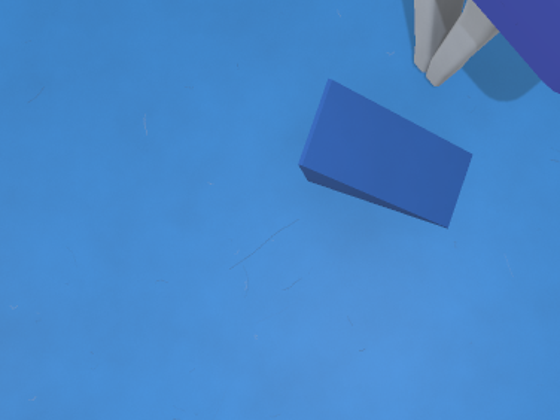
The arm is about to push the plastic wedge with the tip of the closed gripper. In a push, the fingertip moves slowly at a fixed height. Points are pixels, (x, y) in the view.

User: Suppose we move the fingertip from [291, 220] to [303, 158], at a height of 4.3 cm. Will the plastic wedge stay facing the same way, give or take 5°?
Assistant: No

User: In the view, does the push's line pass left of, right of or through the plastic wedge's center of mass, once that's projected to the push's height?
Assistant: Left of it

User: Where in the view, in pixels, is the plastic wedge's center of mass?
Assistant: [369, 154]

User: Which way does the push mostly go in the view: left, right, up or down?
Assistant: up
